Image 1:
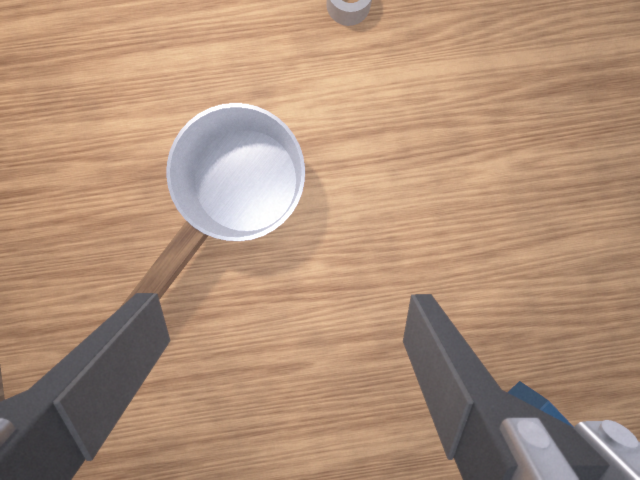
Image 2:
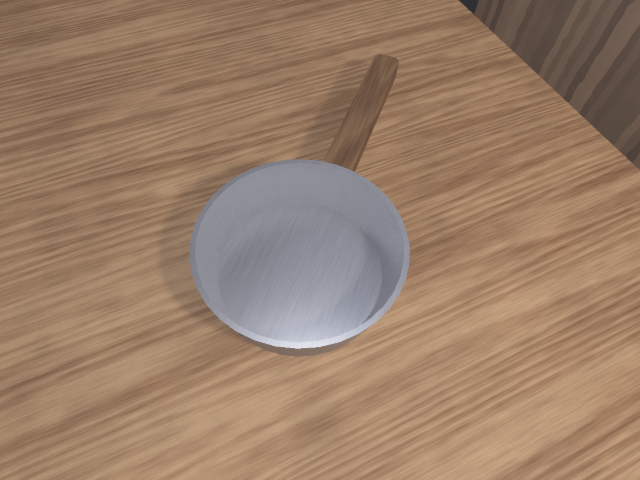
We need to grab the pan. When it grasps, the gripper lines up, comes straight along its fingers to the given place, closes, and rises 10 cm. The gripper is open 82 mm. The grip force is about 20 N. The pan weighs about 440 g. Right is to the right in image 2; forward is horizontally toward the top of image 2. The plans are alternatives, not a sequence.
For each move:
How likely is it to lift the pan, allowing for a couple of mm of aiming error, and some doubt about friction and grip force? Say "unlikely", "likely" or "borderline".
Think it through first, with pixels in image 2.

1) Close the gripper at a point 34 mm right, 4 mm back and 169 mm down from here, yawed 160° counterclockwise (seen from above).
Open fingertips: [155, 144] and [274, 152]
Their height above the table: 49 mm
Way in: clear.
Between the pads: nothing. They close 5 mm short of it.
Answer: unlikely

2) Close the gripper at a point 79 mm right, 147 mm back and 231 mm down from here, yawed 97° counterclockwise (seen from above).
Open fingertips: [253, 327] and [298, 449]
Their height above the table: -13 mm
Way in: a finger hits the pan at [203, 297].
Answer: unlikely
